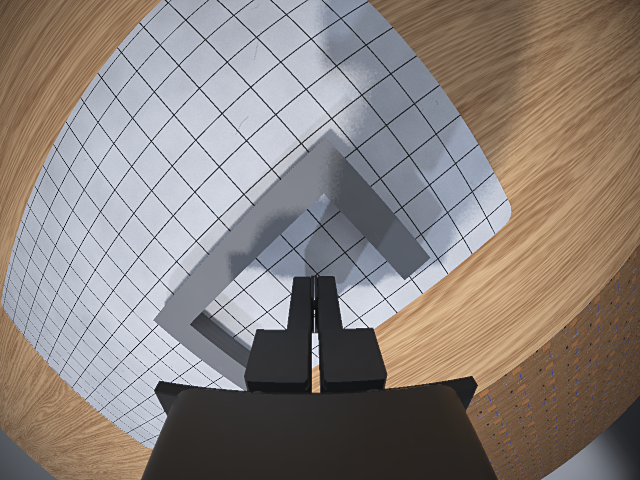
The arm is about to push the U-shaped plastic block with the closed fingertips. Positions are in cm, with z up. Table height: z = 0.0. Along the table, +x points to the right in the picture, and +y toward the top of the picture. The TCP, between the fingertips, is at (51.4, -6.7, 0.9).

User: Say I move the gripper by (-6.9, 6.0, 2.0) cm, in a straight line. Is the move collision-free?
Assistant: No.
